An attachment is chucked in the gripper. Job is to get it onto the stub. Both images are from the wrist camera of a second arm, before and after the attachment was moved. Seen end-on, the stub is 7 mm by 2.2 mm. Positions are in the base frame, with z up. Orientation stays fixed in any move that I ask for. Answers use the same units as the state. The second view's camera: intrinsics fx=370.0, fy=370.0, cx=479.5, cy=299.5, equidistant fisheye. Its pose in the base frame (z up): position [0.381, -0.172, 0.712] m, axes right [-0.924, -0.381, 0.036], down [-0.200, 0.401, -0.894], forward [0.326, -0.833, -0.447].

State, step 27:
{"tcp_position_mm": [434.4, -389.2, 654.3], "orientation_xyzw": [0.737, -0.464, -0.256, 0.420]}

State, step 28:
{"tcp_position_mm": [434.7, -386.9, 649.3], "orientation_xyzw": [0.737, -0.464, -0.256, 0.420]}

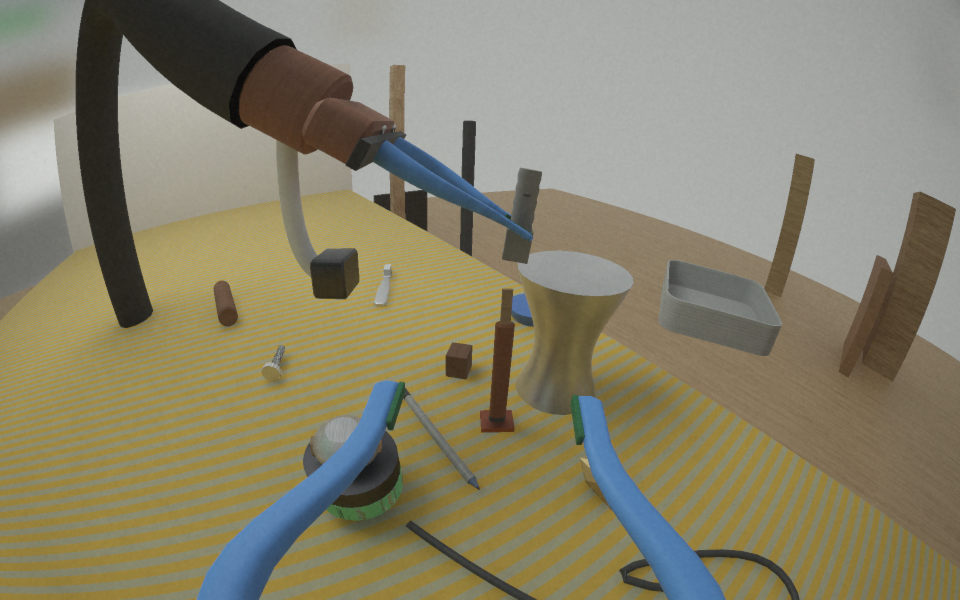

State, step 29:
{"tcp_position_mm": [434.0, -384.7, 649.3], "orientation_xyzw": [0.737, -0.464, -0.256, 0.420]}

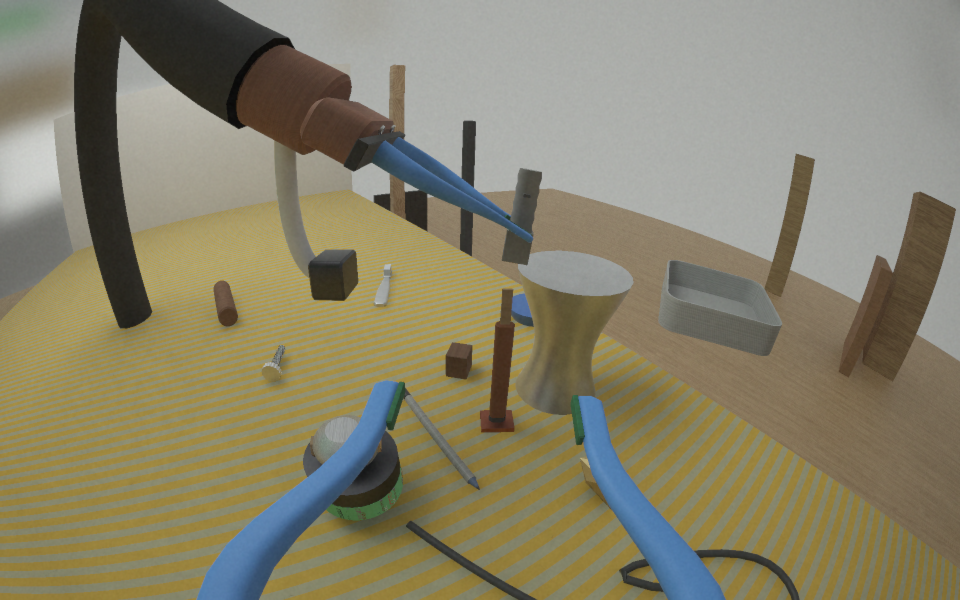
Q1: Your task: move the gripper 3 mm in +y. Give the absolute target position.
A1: [434.0, -381.7, 649.3]
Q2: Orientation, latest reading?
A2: [0.737, -0.464, -0.256, 0.420]
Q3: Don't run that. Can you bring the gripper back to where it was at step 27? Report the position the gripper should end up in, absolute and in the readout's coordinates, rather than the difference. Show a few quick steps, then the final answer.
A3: Now at [434.0, -384.7, 649.3]
Move by [0.4, -4.5, 5.0]
x: 434.0 + 0.4 = 434.4
y: -384.7 - 4.5 = -389.2
z: 649.3 + 5.0 = 654.3
Answer: [434.4, -389.2, 654.3]
